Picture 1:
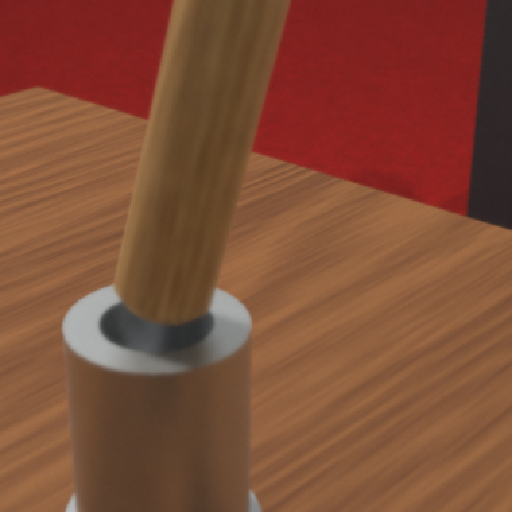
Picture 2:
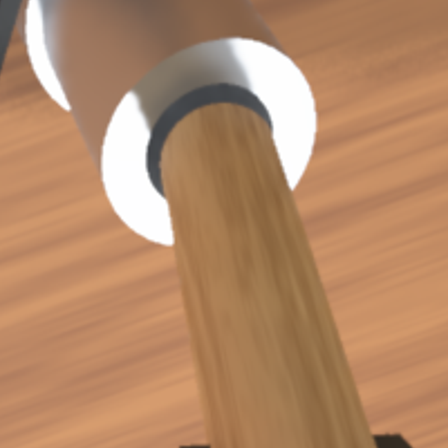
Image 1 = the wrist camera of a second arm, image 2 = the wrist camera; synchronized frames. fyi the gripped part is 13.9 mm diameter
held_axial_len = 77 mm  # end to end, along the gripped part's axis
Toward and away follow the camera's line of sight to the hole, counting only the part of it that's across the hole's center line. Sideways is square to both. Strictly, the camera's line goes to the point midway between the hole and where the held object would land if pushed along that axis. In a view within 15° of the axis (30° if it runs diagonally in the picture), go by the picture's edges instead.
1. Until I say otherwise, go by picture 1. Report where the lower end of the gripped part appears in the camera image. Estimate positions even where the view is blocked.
(159, 306)
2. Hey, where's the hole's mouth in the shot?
(156, 322)
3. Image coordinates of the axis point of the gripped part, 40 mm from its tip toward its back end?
(224, 30)
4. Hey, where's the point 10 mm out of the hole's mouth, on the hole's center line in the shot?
(154, 258)
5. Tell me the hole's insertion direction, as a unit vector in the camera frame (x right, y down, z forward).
[0.05, 0.92, 0.38]
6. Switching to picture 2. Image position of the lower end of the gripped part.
(217, 154)
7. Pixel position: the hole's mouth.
(209, 148)
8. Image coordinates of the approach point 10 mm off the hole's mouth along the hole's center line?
(234, 193)
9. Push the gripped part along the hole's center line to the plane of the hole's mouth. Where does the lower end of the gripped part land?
(209, 142)
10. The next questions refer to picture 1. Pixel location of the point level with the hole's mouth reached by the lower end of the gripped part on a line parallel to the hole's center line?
(159, 324)
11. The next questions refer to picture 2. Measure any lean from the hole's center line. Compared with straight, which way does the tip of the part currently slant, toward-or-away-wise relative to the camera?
Away from the camera
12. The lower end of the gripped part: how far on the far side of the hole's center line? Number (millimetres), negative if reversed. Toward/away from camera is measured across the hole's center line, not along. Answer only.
-0.8
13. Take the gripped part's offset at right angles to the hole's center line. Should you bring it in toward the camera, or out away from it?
Out away from it
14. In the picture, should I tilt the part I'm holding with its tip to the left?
Yes
